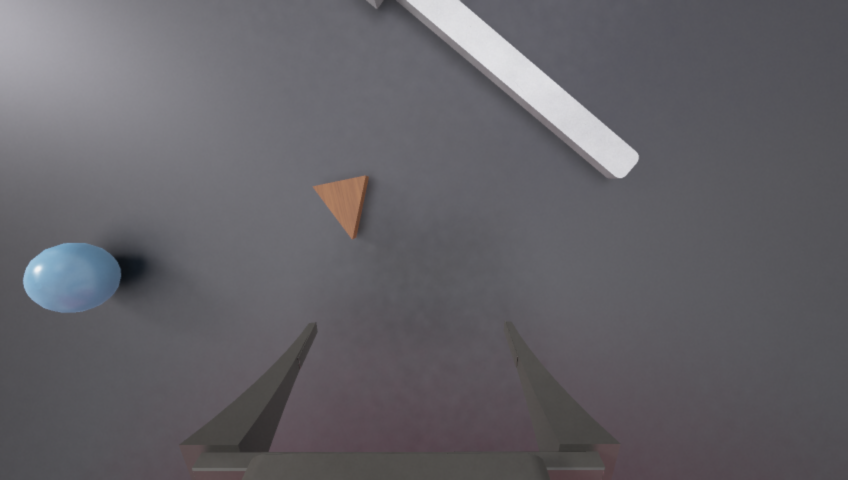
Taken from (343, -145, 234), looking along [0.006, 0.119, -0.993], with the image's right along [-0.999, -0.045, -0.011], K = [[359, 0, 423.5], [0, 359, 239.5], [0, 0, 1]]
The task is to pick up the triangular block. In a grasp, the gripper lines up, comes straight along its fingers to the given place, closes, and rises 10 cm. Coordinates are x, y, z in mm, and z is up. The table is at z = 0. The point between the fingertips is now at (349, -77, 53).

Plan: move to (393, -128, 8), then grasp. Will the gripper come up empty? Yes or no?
No

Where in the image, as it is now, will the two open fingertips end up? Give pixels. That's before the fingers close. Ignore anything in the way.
(270, 221) and (425, 219)

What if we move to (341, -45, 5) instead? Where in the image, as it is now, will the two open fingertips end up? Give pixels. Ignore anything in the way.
(351, 347) and (498, 346)

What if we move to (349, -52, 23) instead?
(331, 348) and (490, 347)
